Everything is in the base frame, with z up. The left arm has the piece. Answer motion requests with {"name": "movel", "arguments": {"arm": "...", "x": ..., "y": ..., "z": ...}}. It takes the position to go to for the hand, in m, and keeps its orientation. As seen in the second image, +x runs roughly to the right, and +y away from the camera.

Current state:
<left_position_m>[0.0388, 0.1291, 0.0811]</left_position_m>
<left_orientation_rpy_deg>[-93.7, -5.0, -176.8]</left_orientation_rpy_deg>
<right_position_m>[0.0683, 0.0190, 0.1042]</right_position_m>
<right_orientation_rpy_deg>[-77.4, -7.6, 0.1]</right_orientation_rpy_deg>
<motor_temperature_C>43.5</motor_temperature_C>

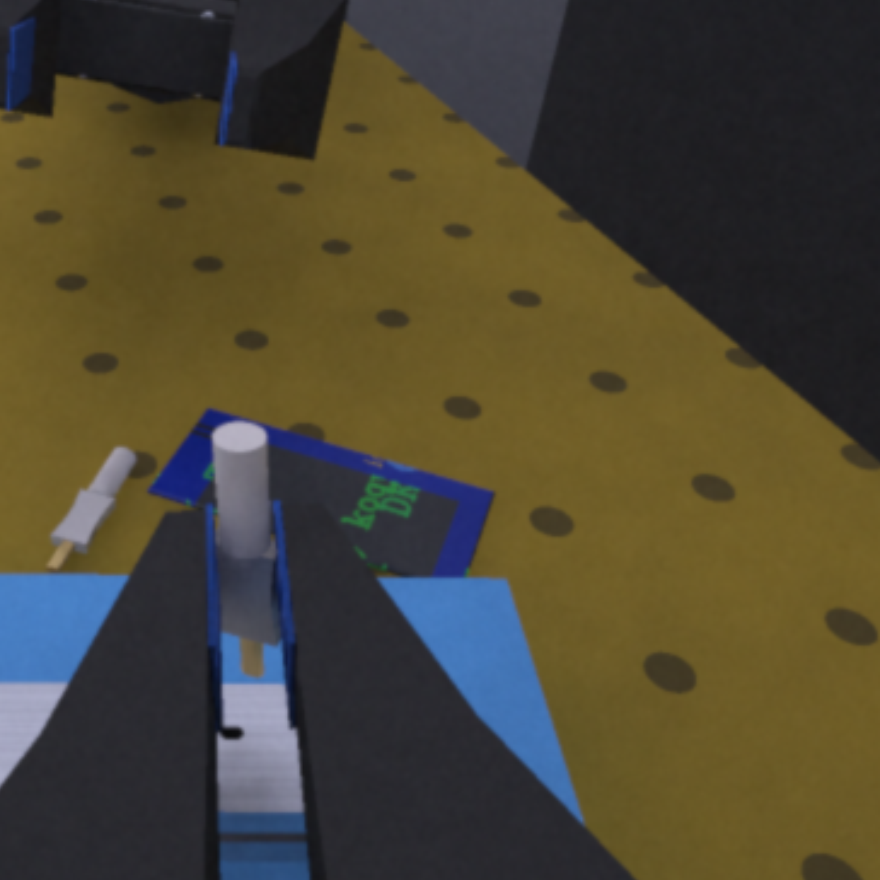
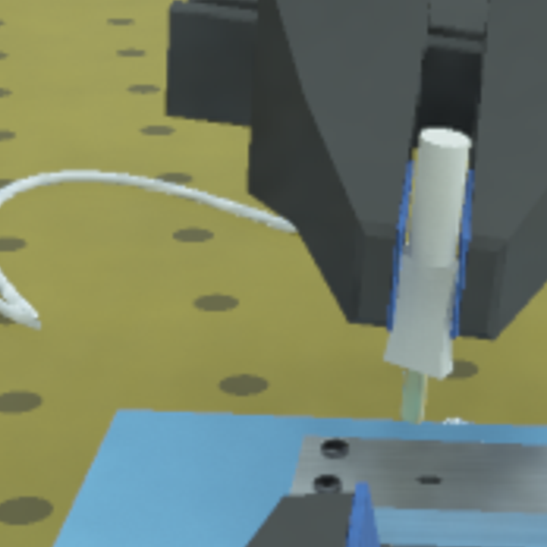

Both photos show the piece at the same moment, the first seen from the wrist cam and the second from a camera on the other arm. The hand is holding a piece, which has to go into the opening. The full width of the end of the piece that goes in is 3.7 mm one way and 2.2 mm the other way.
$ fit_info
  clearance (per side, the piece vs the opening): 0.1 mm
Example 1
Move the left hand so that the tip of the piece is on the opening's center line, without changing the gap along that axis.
{"name": "movel", "arguments": {"arm": "left", "x": 0.0416, "y": 0.1324, "z": 0.0811}}
